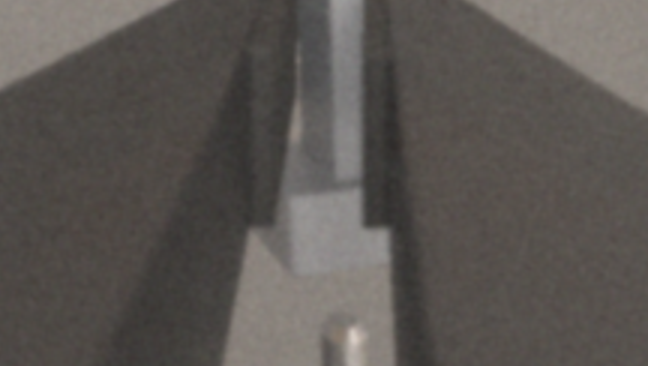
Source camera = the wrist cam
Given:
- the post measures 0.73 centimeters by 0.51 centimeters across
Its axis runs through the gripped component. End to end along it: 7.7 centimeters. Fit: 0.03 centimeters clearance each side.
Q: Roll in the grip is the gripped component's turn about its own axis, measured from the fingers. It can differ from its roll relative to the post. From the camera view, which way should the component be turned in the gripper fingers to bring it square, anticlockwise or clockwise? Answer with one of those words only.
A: clockwise

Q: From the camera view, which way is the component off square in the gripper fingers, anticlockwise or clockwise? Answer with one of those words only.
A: anticlockwise

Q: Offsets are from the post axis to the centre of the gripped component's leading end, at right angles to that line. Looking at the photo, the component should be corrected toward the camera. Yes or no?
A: Yes

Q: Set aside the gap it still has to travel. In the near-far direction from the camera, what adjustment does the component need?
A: Move it nearer the camera.
